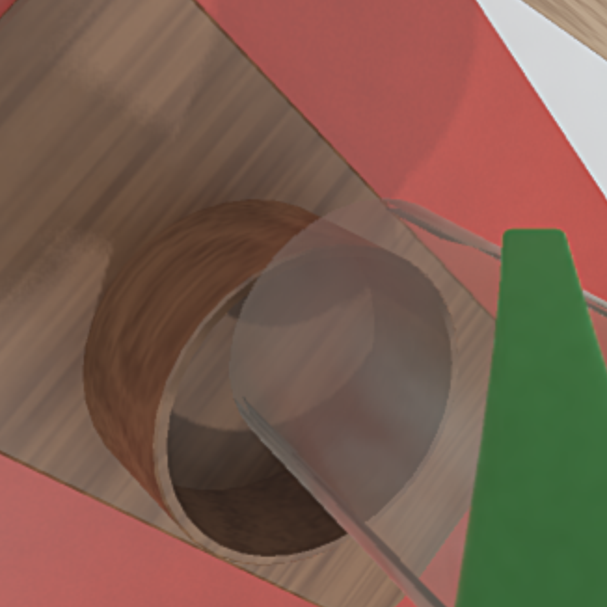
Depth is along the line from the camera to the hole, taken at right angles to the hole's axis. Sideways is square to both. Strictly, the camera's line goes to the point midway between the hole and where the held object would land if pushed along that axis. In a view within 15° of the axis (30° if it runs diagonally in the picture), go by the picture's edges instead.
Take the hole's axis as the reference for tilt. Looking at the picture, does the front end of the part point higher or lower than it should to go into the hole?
higher
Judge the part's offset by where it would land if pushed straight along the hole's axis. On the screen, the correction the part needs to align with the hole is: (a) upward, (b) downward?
(b) downward
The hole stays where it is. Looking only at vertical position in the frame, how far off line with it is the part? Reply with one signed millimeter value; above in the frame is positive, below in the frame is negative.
+12.8 mm
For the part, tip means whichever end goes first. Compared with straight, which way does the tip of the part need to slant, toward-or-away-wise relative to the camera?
Away from the camera
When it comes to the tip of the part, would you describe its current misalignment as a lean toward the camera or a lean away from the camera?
Toward
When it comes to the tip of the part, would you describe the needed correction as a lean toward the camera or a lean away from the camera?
Away
